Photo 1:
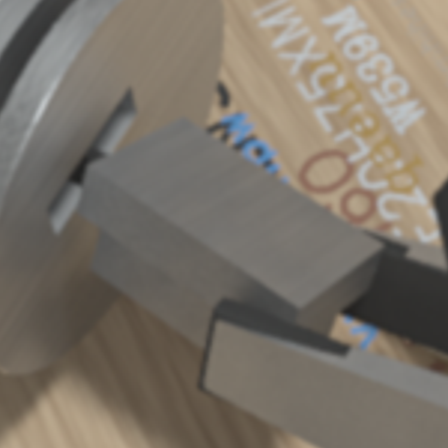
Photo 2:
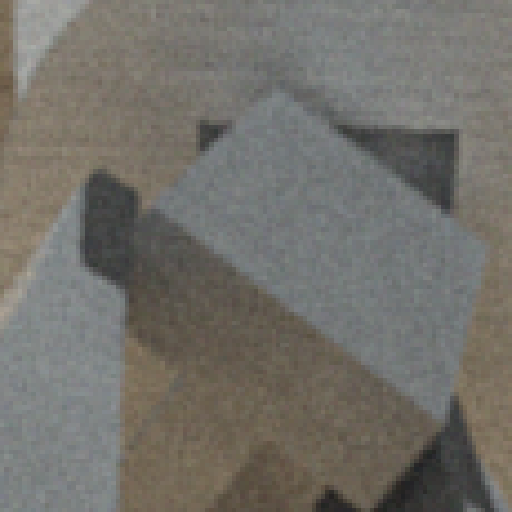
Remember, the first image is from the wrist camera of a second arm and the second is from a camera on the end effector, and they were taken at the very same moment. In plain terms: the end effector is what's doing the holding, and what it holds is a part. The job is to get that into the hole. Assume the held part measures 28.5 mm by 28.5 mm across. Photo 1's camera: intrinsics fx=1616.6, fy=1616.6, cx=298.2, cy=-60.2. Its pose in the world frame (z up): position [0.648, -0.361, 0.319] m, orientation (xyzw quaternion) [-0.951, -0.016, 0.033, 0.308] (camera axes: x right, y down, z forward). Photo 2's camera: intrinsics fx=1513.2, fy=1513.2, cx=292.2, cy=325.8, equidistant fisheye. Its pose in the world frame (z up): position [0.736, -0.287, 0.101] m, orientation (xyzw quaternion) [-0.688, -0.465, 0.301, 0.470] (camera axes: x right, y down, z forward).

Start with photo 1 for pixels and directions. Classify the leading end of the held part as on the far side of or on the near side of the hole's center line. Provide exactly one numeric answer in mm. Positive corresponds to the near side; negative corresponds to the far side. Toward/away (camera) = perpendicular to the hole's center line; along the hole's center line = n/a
0.5

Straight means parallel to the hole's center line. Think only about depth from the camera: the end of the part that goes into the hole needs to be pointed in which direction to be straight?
Toward the camera

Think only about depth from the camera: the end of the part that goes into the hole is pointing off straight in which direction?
Away from the camera

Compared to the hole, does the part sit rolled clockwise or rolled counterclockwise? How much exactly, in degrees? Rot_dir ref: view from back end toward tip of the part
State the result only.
clockwise, 34.1°

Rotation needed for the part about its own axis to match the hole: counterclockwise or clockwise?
counterclockwise
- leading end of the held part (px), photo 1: [120, 201]
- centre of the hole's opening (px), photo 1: [101, 182]
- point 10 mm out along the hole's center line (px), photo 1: [146, 203]
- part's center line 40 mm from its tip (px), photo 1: [287, 315]
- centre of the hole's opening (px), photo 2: [324, 248]
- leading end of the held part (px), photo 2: [306, 264]
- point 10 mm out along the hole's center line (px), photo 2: [322, 278]
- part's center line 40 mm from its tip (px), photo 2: [219, 406]
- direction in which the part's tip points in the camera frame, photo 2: [0.19, -0.34, 0.92]
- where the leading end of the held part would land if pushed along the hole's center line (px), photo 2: [307, 248]
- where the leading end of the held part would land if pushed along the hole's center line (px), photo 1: [96, 190]
